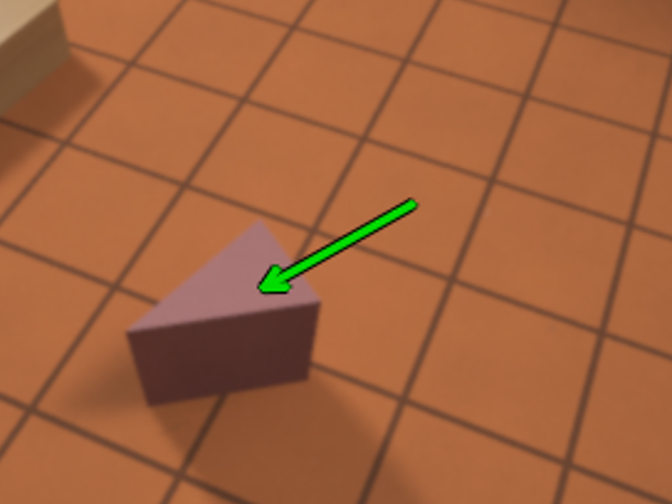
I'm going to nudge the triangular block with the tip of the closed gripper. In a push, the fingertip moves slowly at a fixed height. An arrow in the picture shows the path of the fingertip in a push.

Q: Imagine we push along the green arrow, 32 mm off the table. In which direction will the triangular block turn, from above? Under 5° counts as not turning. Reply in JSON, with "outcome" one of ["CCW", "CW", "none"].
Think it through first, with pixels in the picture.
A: The push goes from (412, 204) to (264, 287).
In the picture, it goes mostly left.
The center of mass is at (238, 326). Projected to the push's height, it's at (237, 302).
The push's line passes through the center of mass.
Pushing left, through the center of mass, slides it with almost no turn.
Answer: {"outcome": "none"}
